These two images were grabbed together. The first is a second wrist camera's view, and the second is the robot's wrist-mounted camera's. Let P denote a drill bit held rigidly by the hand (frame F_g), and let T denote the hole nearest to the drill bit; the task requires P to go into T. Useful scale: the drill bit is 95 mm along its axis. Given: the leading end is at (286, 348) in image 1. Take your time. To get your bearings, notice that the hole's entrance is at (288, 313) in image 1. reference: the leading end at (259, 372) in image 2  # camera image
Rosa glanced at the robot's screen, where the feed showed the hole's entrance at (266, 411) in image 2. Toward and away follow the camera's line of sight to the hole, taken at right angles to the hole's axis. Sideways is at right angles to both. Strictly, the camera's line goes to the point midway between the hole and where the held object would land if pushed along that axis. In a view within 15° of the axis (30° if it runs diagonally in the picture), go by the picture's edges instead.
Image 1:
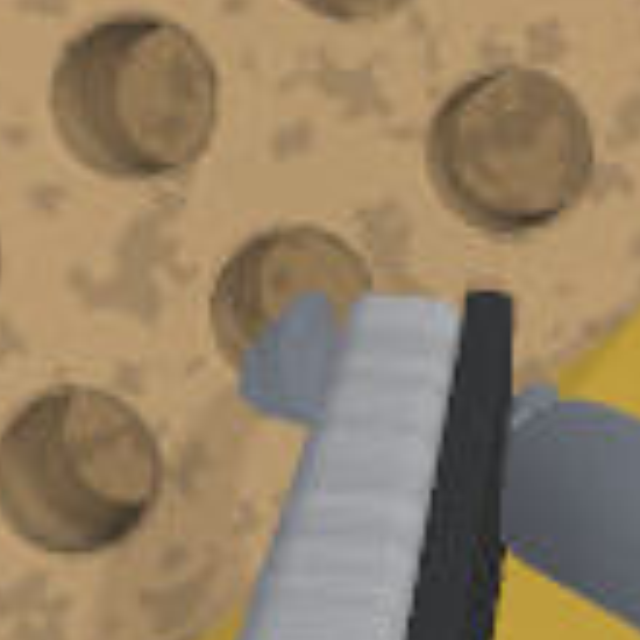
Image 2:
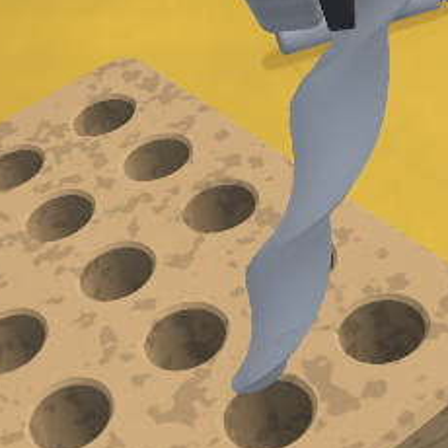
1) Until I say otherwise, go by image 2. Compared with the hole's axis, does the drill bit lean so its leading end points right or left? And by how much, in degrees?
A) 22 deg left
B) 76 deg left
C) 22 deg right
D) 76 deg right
A

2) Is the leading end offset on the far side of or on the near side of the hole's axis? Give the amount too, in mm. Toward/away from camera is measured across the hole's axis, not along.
Near side, 1.7 mm

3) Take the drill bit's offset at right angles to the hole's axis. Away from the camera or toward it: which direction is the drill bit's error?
Toward the camera.
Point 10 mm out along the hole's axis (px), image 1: (266, 327)
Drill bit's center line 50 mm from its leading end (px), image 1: (548, 475)
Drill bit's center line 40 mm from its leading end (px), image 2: (347, 79)
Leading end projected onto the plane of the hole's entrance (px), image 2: (275, 420)
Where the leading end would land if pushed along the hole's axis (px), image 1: (304, 335)
